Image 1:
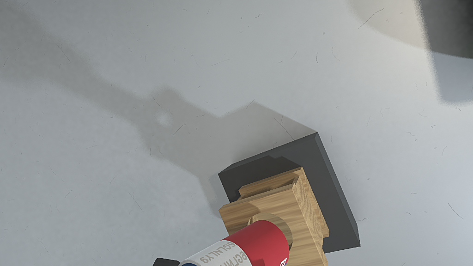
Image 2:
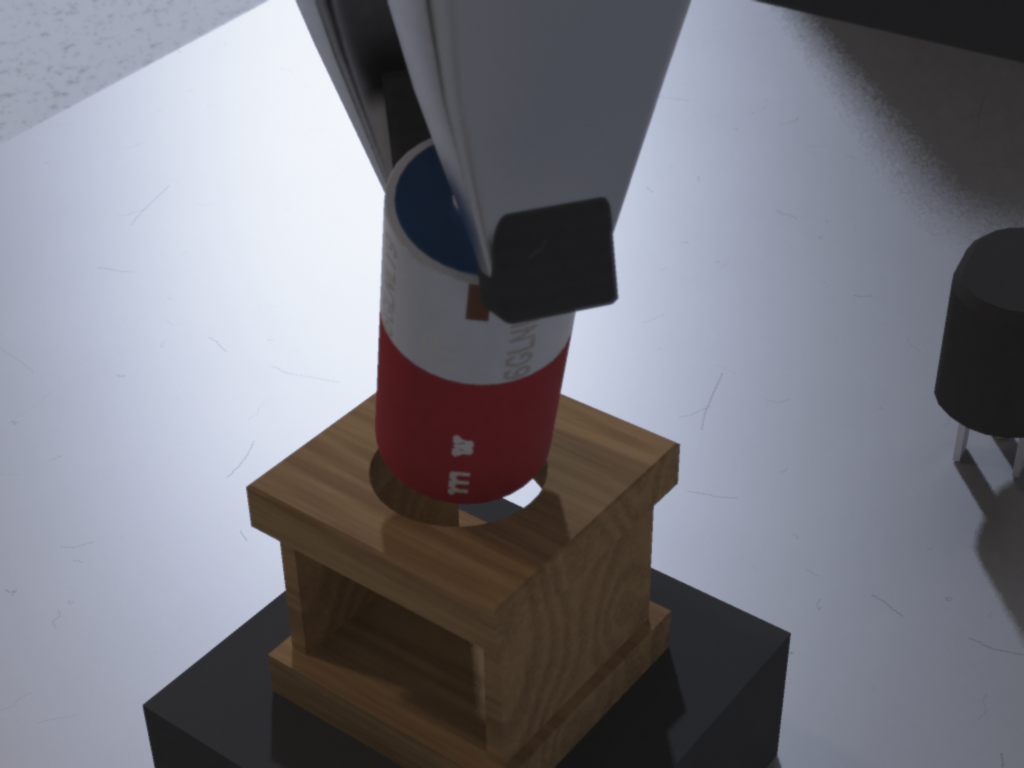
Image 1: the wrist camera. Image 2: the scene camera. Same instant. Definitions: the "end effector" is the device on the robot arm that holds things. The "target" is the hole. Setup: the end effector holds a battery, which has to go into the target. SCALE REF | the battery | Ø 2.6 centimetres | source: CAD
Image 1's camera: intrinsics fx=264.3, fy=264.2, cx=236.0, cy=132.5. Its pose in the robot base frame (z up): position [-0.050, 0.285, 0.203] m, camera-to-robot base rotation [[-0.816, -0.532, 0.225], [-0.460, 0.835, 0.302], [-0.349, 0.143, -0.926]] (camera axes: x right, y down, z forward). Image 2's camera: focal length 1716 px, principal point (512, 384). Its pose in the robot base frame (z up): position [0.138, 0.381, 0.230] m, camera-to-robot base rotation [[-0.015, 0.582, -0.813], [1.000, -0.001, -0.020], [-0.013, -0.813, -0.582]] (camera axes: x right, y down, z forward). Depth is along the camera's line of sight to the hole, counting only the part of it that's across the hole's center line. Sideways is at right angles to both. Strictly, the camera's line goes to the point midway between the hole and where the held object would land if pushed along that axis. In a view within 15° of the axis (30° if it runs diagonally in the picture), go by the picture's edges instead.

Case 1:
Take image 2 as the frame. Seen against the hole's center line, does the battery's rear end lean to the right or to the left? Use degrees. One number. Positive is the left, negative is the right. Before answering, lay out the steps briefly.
Tip at (463, 430)
30 mm back along its center line: (477, 303)
If it were straight, that would be at (457, 255)
The difference has a component of 18.5 px to the right
At about 7.43 px/mm, that's 18.5 / 7.43 = 2.5 mm
Its rear end leans asin(2.5 / 30) = 5° that way, so its tip points to the left
=> -5
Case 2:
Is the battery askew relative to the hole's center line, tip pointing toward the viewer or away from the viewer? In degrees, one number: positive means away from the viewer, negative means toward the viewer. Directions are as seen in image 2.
19
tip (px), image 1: (267, 244)
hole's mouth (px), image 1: (268, 235)
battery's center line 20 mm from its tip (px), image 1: (244, 260)
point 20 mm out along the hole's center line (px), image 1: (258, 257)
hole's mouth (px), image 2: (458, 468)
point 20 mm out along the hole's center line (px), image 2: (454, 357)
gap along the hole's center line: 5.8 mm
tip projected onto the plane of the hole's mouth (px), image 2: (464, 461)
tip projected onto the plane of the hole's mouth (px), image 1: (270, 238)
